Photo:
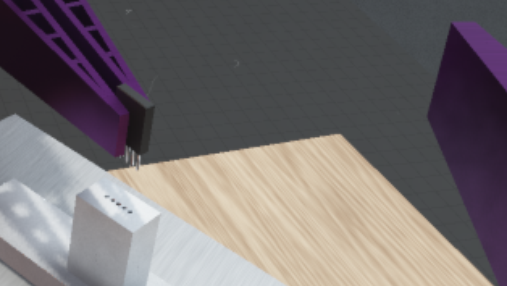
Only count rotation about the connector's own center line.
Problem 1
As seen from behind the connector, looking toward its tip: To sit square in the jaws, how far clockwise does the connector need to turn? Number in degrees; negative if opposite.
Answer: 10
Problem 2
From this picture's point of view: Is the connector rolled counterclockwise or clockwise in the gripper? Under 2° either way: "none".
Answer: Counterclockwise
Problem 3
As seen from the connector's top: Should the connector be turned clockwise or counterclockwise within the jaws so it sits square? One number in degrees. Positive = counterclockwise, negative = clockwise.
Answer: -10
